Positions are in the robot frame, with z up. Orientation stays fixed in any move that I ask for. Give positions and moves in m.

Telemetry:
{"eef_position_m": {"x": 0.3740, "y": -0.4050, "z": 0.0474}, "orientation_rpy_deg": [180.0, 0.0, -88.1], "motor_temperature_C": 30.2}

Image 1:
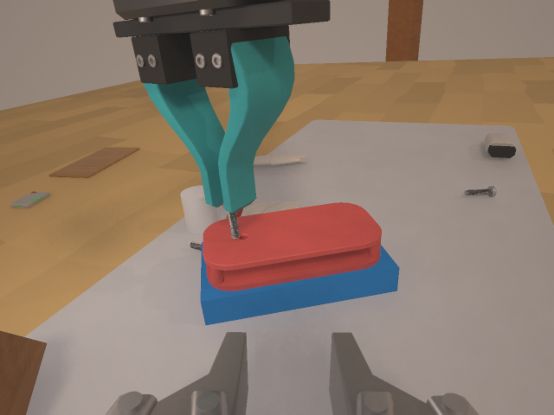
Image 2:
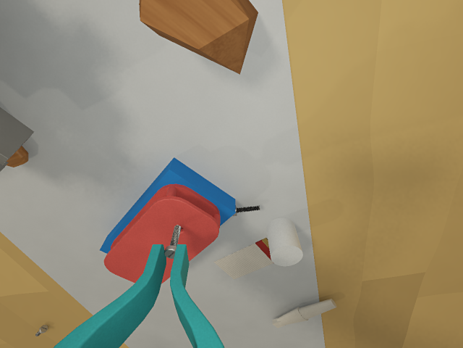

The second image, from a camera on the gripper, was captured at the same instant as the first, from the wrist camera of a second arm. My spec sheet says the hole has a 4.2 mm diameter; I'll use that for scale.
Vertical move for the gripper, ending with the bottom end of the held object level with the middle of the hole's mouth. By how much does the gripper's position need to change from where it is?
{"x": 0.0000, "y": 0.0000, "z": -0.0023}
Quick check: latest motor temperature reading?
30.2 C
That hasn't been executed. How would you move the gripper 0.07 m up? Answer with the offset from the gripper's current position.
{"x": 0.0000, "y": 0.0000, "z": 0.0700}
